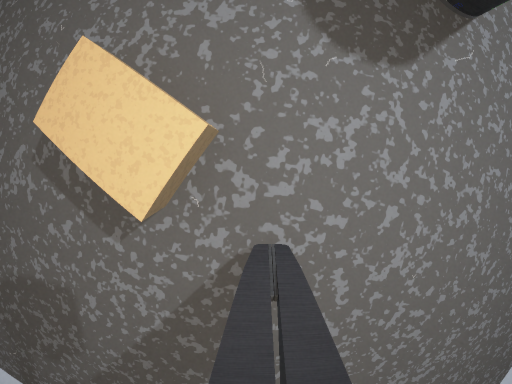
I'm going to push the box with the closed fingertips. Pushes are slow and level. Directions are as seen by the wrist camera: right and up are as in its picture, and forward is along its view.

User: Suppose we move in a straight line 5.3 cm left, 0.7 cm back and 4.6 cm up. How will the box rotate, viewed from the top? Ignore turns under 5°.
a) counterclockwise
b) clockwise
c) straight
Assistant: c

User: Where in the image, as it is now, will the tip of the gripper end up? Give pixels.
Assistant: (166, 157)

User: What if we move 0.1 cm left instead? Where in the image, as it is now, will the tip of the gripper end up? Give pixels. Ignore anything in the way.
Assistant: (269, 246)
